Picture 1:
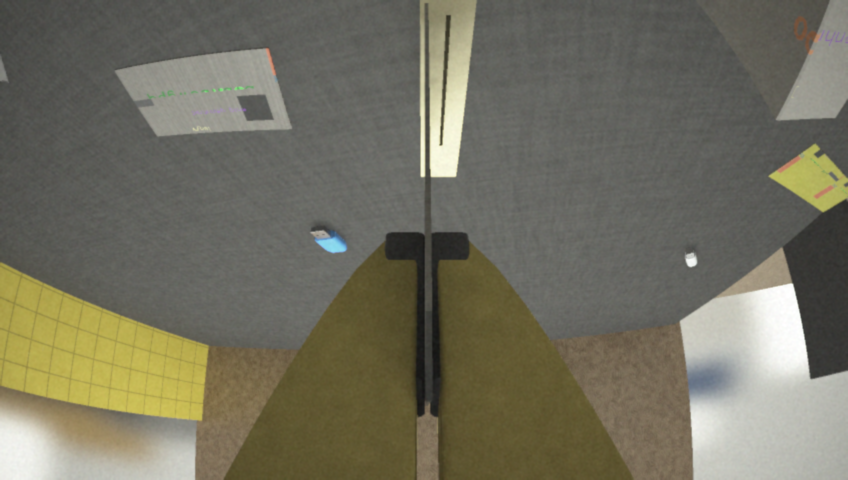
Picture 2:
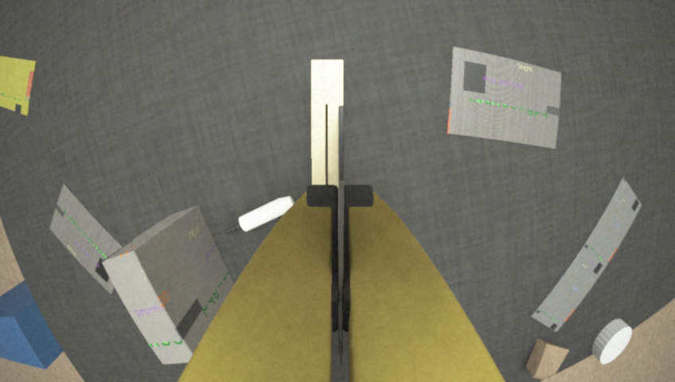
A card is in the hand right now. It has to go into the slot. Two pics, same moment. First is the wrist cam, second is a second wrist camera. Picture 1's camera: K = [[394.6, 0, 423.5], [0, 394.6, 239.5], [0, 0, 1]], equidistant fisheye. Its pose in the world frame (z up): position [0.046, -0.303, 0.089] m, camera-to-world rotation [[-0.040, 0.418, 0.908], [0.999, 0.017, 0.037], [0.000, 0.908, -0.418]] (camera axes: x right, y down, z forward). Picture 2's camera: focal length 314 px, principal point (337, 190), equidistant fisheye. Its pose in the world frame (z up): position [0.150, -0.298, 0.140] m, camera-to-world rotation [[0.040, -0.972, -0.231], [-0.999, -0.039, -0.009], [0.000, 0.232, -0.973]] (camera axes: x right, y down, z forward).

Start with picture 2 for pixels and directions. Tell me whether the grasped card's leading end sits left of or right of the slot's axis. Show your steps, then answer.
Tip at (338, 174), slot at (326, 165)
Gap along the axis ≈ 0.2 mm
Pushed straight in, it lands at (338, 173)
Its miss has a component of 12.2 px right
Scale that way ≈ 2.25 px/mm
Offset = 12.2 / 2.25 = 5.4 mm
=> Right
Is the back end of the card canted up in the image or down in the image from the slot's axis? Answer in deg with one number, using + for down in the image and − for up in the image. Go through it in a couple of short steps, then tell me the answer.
Tip at (338, 174)
50 mm back along its center line: (339, 204)
If it were straight, that would be at (339, 204)
The difference has a component of 0.0 px down in the image
At about 3.31 px/mm, that's 0.0 / 3.31 = 0.0 mm
Its back end leans asin(0.0 / 50) = 0° that way
=> 0
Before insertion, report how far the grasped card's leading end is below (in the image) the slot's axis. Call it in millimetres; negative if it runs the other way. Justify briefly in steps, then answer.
Tip at (338, 174), slot at (326, 165)
Gap along the axis ≈ 0.2 mm
Pushed straight in, it lands at (338, 173)
Its miss has a component of 8.8 px down in the image
Scale that way ≈ 2.22 px/mm
Offset = 8.8 / 2.22 = 4.0 mm
=> 4.0
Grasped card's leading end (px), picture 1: (426, 81)
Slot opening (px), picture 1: (444, 90)
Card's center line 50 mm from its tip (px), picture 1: (426, 236)
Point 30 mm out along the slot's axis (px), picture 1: (447, 171)
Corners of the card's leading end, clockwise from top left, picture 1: (424, 7), (428, 7), (427, 136), (424, 136)
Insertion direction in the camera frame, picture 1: [0.00, -0.91, 0.42]
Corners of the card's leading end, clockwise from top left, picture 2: (337, 116), (339, 116), (339, 228), (337, 228)
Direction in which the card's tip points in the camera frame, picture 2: [0.00, -0.23, 0.97]
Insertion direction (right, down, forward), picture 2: [0.00, -0.23, 0.97]
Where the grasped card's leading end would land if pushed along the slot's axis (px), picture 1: (426, 80)
